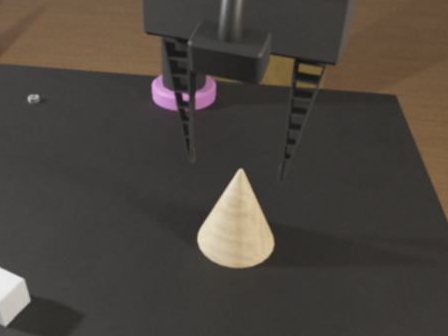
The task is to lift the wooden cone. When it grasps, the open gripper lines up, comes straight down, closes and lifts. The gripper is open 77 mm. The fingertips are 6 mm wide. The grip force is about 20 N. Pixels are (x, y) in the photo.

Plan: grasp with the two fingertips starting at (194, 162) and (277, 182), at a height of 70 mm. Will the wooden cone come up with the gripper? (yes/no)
no
